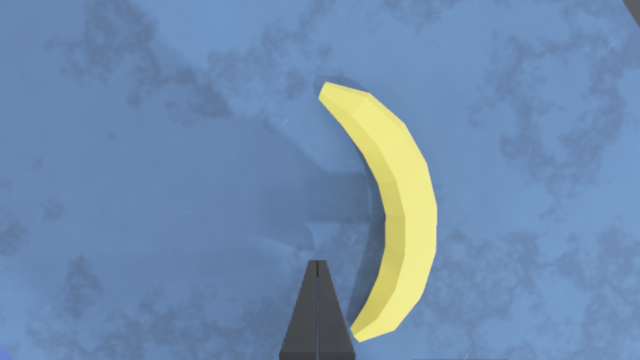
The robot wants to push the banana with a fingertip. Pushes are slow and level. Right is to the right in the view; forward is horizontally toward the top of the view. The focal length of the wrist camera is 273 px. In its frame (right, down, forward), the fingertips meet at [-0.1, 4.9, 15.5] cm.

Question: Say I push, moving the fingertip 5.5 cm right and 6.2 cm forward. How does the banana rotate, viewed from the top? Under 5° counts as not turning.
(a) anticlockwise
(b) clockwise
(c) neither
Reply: b

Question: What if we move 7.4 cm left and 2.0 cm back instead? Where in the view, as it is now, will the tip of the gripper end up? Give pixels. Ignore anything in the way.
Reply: [186, 300]
